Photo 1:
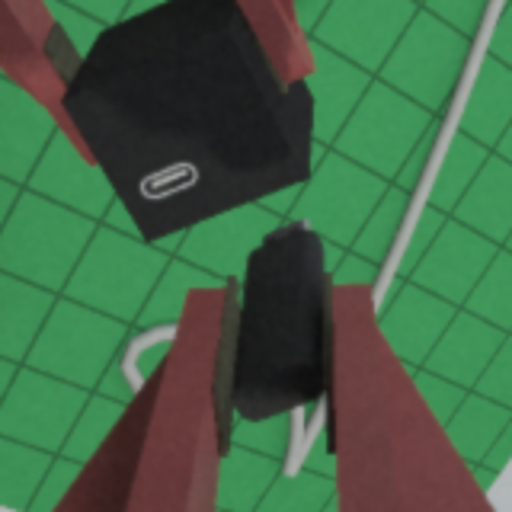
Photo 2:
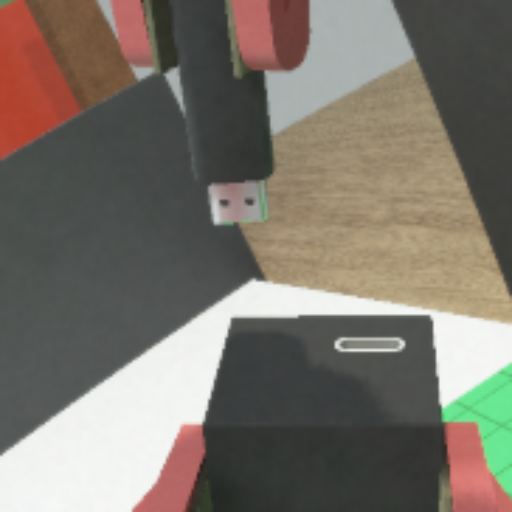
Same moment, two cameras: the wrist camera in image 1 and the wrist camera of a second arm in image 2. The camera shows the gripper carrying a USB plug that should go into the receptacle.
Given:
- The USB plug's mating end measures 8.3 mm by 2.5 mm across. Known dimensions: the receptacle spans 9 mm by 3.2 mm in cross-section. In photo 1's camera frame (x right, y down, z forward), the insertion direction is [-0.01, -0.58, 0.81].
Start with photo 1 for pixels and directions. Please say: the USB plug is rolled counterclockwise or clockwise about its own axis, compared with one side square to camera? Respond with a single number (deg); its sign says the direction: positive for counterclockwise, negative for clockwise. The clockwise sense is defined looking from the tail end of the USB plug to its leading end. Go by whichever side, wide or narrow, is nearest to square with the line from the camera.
29

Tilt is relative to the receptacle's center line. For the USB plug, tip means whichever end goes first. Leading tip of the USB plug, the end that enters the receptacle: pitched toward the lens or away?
Away

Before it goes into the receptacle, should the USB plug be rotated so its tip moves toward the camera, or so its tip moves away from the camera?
It should be rotated so its tip moves toward the camera.

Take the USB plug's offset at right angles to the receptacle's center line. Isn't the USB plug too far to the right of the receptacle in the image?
Yes

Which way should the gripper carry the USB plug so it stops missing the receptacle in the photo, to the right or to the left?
It should carry it to the left.

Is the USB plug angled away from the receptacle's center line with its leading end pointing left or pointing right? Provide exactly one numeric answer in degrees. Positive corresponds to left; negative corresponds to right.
0

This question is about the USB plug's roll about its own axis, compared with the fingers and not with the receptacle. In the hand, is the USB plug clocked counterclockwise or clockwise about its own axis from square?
counterclockwise
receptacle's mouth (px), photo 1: [168, 181]
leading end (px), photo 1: [287, 232]
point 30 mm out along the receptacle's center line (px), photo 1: [140, 280]
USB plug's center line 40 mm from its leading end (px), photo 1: [278, 381]
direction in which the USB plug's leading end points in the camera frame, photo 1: [-0.03, -0.51, 0.86]
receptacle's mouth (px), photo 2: [369, 344]
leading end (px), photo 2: [241, 219]
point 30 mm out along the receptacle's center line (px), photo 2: [368, 145]
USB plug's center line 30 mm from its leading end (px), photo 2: [215, 19]
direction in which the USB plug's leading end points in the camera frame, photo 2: [0.05, 0.76, 0.64]
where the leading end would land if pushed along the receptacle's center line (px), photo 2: [248, 318]
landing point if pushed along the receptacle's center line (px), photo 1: [291, 181]
